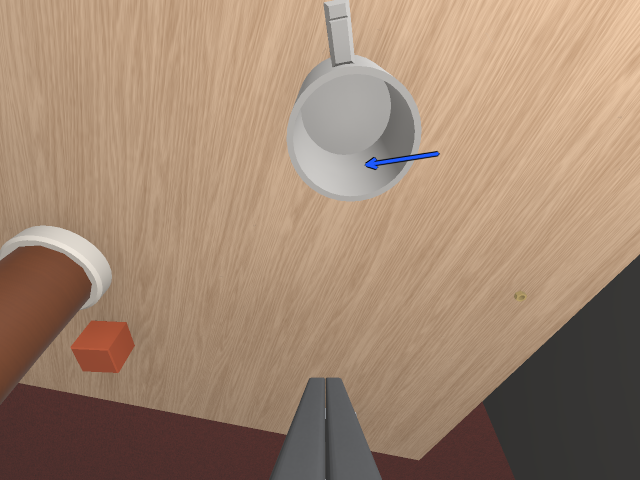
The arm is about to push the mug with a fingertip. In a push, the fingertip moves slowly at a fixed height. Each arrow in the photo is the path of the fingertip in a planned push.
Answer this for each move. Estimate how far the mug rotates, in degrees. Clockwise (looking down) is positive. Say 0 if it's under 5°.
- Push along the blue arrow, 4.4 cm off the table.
32
